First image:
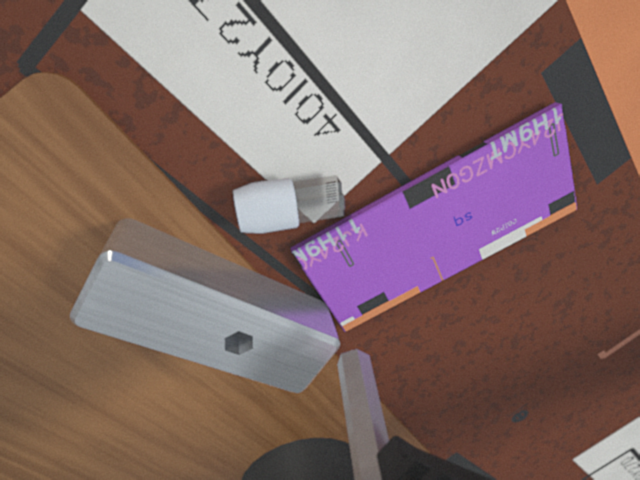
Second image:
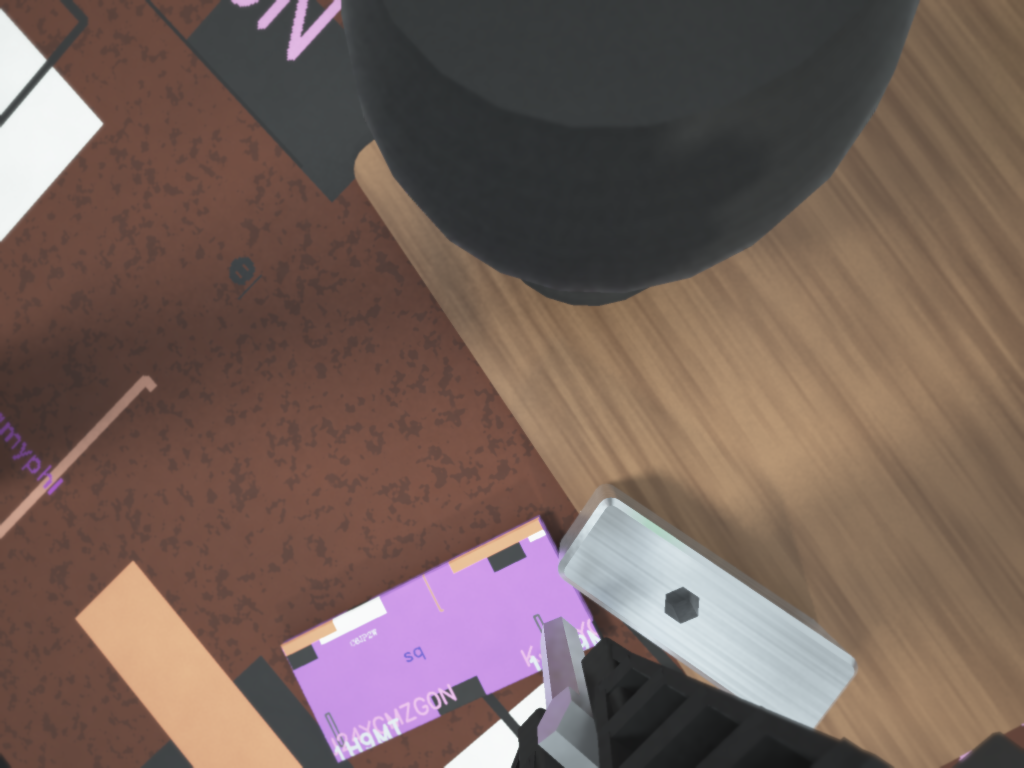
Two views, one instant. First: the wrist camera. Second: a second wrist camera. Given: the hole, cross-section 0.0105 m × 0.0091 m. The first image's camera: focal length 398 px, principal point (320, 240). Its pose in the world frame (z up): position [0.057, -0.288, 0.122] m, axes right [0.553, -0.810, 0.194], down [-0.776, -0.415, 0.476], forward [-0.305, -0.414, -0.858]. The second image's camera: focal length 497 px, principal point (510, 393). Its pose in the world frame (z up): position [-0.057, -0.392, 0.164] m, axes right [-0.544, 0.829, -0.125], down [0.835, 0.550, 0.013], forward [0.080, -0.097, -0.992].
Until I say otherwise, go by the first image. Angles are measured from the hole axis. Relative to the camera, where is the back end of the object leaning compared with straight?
Away from the camera
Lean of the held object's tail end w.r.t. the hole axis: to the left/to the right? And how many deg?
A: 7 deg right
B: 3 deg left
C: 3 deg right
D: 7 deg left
D
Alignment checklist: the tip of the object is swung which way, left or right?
right
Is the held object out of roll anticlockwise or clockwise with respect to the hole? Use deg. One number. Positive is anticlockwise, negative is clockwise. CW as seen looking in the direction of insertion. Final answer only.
-5
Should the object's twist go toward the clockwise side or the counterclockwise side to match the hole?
counterclockwise
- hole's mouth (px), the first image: (238, 343)
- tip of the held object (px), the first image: (352, 358)
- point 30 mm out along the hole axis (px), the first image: (241, 424)
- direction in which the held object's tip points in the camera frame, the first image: [-0.09, -0.59, 0.80]
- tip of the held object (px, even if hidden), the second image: (558, 635)
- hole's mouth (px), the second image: (681, 605)
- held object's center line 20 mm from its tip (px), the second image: (564, 669)
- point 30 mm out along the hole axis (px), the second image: (711, 665)
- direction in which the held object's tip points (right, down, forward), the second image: [0.02, 0.12, 0.99]
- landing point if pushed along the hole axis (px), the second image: (560, 608)
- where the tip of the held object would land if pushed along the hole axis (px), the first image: (340, 324)
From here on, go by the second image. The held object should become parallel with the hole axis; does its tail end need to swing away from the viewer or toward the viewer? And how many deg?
6 deg away
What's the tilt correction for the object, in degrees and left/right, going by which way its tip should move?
7° right
